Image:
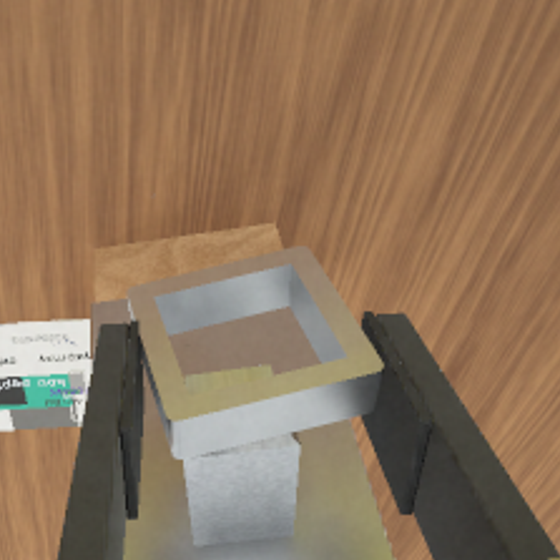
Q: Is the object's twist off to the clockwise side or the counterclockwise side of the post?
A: counterclockwise

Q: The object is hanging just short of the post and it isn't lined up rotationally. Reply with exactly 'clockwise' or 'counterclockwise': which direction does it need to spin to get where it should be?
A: clockwise

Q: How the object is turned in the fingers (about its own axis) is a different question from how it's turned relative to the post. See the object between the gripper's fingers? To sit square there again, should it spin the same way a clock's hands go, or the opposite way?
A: It should spin the same way as a clock's hands, by 13°.

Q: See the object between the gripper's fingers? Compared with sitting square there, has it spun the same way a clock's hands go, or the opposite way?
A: It has spun the opposite way to a clock's hands, by 13°.

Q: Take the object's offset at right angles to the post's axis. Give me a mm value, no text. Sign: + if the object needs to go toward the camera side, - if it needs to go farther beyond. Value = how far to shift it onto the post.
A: 7.8

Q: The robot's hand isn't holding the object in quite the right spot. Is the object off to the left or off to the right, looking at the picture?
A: It's off to the right.
